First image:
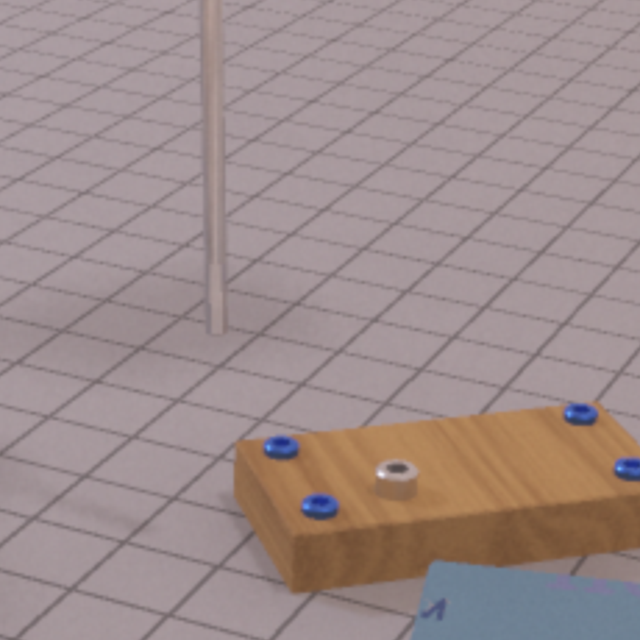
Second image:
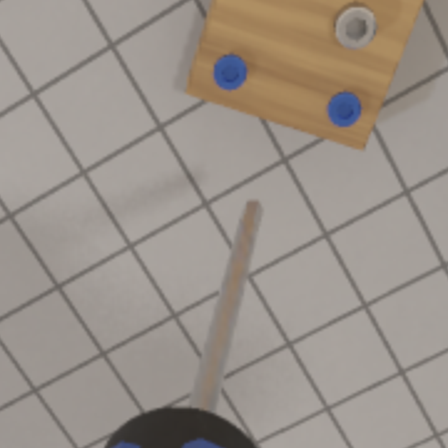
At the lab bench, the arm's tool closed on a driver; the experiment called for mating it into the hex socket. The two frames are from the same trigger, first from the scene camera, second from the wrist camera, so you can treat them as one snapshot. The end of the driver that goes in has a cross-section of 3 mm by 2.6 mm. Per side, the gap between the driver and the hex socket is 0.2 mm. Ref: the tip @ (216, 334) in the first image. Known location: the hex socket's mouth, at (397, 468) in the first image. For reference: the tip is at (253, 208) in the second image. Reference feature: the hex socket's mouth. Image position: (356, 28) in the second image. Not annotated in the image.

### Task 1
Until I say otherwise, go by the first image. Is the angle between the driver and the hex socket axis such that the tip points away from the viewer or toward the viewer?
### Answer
Toward
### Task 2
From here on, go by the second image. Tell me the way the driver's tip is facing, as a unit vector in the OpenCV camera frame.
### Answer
[0.15, -0.51, 0.85]
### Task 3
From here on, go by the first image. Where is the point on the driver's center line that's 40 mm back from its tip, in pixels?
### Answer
(211, 29)
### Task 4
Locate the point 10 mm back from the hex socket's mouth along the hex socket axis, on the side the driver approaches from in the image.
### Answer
(400, 403)
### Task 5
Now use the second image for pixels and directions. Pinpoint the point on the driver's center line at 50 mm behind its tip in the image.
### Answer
(217, 346)
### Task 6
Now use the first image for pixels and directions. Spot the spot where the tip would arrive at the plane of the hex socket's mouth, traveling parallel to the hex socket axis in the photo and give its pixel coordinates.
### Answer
(215, 461)
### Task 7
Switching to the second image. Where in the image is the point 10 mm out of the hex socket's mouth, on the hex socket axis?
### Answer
(362, 45)
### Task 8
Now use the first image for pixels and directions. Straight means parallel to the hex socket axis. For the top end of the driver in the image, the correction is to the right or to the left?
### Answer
right
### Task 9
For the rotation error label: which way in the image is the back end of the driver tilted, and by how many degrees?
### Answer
Left, 2°
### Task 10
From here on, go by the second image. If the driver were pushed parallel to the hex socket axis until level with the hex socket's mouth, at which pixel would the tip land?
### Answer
(251, 165)
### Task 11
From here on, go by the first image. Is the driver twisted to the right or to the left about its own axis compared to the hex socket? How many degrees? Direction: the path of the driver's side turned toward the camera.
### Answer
Hard to tell from this view: probably between 8° right and 37° right. I'd look again from closer, or from another side.
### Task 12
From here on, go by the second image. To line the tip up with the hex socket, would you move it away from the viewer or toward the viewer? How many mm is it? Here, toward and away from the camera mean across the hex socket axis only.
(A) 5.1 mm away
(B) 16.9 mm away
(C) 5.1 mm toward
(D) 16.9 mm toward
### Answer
D
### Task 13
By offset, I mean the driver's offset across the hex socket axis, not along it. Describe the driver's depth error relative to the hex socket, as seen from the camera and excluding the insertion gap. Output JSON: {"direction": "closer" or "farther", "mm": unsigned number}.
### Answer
{"direction": "farther", "mm": 16.9}
